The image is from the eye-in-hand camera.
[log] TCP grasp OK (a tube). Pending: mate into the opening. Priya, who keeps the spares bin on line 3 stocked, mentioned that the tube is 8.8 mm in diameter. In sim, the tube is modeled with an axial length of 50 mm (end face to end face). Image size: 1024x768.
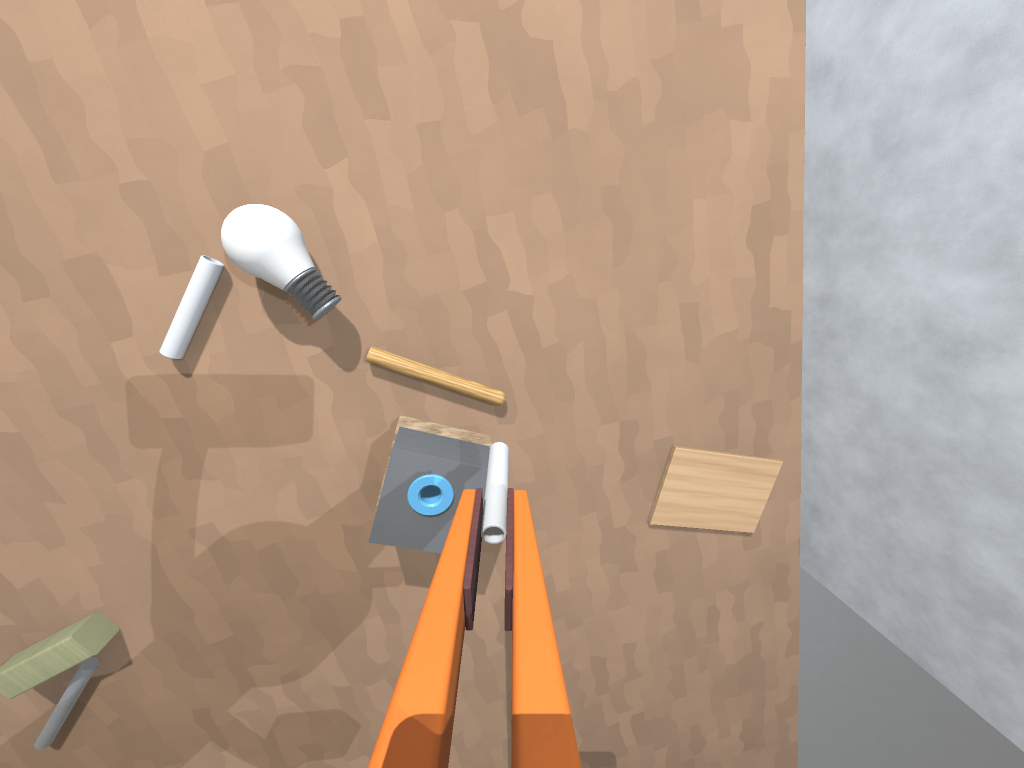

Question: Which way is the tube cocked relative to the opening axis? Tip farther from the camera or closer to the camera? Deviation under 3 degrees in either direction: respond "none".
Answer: Closer
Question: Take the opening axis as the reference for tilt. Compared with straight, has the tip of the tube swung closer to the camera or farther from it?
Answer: closer
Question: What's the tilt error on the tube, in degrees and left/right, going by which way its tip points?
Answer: 9.7° right
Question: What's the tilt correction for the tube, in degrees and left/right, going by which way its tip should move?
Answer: 9.7° left
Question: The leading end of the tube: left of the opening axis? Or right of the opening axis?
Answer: Right
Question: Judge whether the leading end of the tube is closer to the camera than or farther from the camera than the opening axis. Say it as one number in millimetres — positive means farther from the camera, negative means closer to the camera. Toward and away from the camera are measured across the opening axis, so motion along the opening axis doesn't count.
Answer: -23.7
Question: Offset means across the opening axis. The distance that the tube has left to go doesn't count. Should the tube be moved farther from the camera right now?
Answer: Yes
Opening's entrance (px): (430, 496)
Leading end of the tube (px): (499, 450)
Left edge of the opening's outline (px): (420, 497)
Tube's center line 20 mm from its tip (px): (497, 478)
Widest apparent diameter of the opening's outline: 21 px
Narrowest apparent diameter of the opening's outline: 18 px
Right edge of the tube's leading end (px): (508, 450)
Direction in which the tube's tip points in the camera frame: [0.01, -0.41, 0.91]
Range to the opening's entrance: 19.4 cm
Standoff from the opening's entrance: 6.6 mm
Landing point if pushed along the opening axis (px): (497, 444)
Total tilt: 12.6 degrees
